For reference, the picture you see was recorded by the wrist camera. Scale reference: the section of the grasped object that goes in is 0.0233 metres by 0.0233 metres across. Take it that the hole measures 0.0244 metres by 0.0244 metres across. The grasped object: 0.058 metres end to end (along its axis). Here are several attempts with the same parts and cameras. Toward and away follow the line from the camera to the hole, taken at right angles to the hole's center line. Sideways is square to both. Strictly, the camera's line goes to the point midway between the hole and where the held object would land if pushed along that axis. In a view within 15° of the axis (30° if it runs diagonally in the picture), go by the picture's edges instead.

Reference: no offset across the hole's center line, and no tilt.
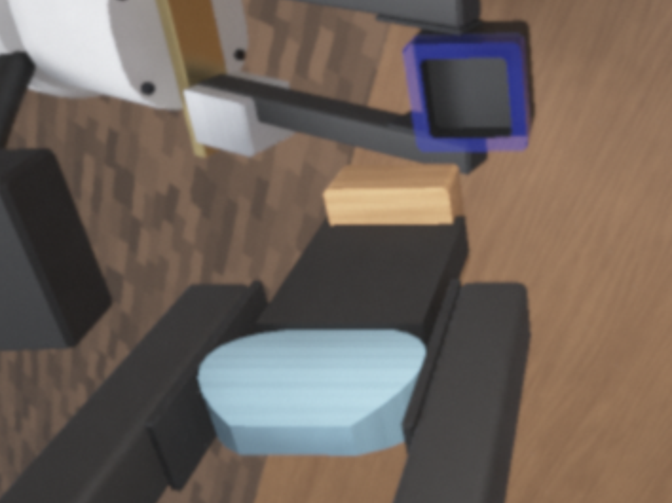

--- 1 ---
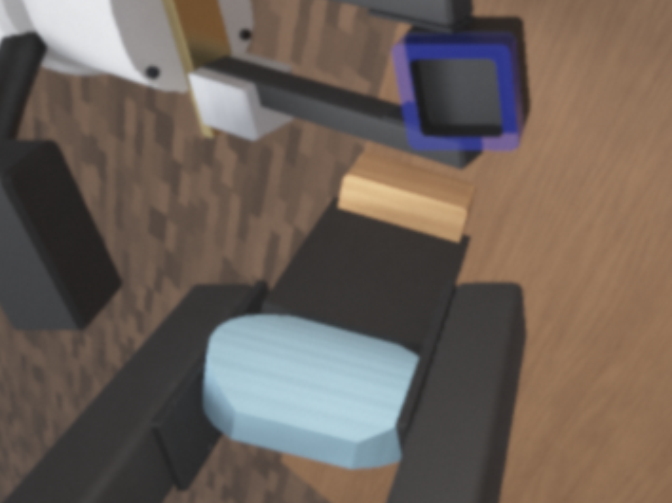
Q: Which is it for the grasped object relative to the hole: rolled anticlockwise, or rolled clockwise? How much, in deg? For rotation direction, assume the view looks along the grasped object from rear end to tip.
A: 20 deg clockwise

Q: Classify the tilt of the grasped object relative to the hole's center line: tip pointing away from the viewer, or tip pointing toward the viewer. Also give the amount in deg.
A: 5 deg away
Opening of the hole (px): [457, 99]

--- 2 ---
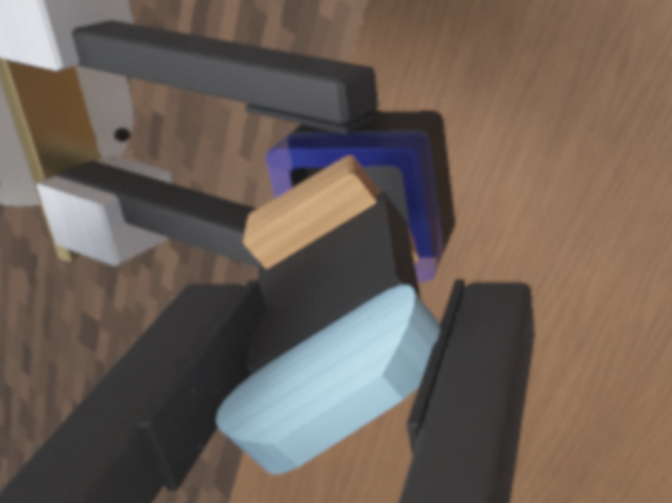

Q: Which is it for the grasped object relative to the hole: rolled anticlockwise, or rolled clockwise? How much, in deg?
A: 25 deg anticlockwise

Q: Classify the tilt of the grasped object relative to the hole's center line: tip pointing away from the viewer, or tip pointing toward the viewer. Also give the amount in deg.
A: 14 deg away
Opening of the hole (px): [353, 217]

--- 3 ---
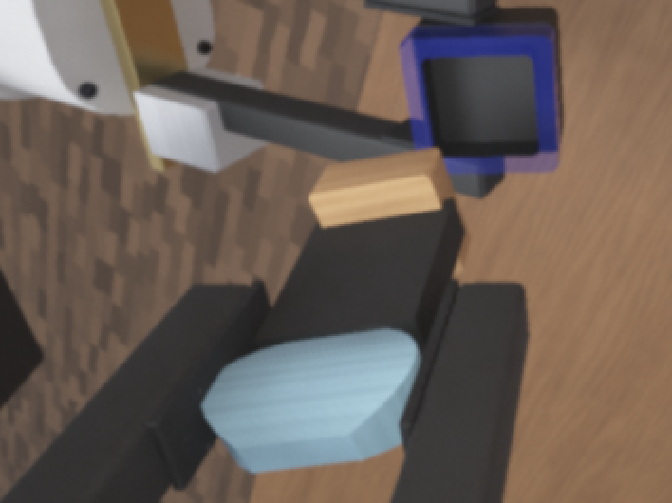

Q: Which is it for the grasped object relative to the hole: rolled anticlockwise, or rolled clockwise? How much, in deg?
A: 9 deg anticlockwise

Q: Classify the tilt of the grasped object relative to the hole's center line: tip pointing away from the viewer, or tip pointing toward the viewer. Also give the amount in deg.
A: 3 deg toward
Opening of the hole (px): [481, 108]

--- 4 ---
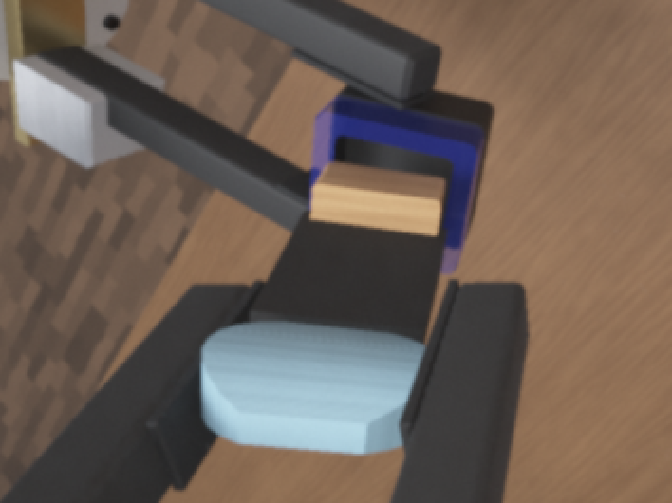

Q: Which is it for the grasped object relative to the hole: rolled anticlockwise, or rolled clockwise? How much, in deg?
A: 1 deg anticlockwise

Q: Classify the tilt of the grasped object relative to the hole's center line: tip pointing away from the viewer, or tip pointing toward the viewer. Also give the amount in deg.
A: 5 deg away
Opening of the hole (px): [389, 197]

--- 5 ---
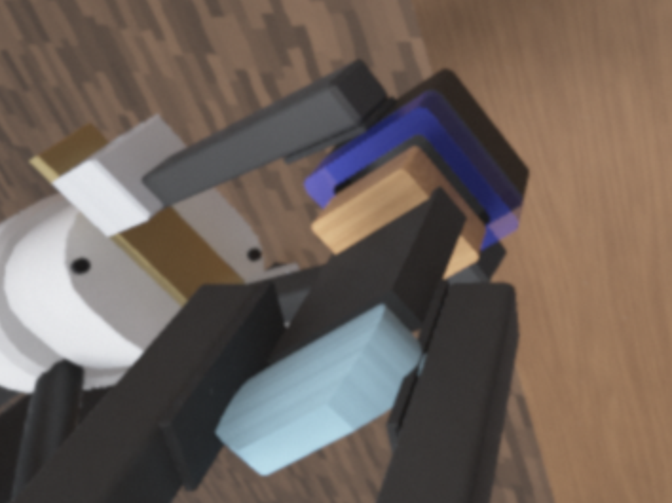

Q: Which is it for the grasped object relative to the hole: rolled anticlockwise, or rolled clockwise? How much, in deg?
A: 0 deg

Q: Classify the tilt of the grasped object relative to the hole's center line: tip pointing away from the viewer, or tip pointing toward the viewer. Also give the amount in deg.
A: 0 deg
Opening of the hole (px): [412, 205]

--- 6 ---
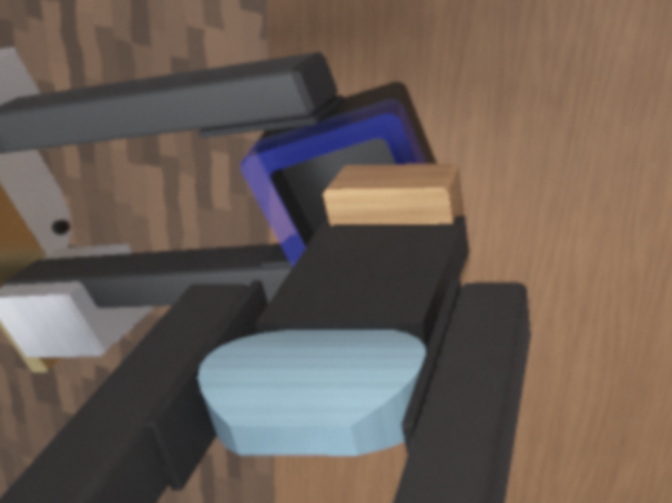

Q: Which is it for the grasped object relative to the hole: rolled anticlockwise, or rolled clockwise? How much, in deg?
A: 13 deg clockwise

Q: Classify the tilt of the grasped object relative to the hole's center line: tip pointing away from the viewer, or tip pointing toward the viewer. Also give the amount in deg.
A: 7 deg toward
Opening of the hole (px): [349, 205]

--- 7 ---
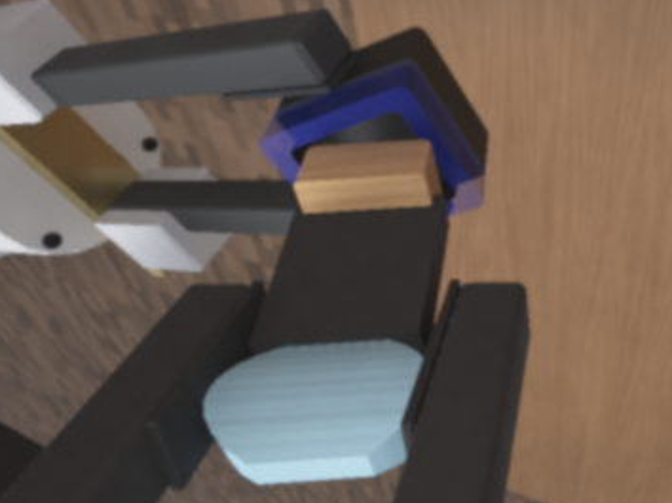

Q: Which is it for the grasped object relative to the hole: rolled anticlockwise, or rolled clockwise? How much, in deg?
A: 20 deg clockwise

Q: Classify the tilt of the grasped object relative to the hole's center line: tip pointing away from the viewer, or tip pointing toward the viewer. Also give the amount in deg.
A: 0 deg
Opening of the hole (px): [376, 175]
